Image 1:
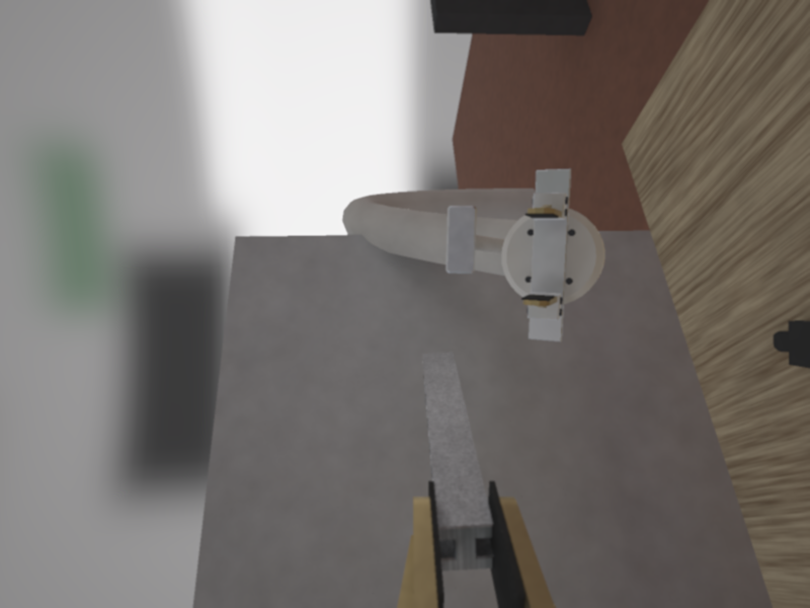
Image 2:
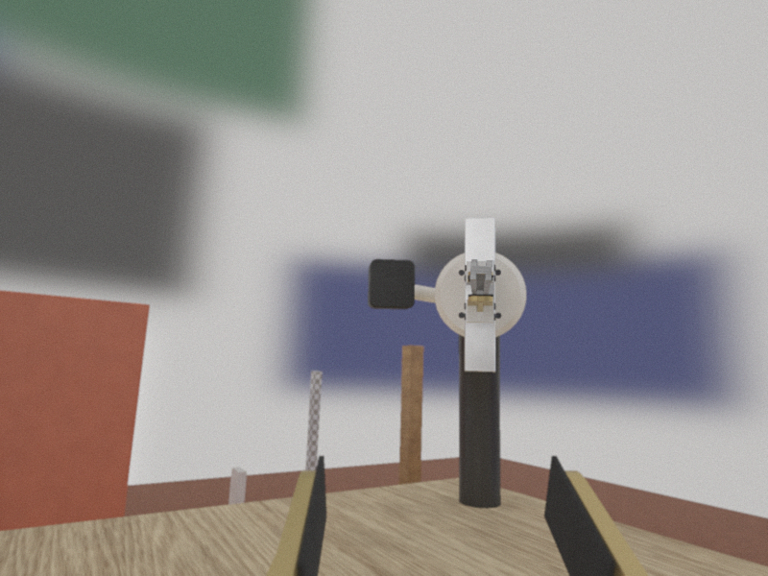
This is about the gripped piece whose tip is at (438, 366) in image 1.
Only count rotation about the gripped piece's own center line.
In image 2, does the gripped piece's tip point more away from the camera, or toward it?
Toward
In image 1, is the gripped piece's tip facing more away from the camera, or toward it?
Away
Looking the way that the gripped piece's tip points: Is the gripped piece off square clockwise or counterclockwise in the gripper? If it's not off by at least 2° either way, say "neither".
Counterclockwise
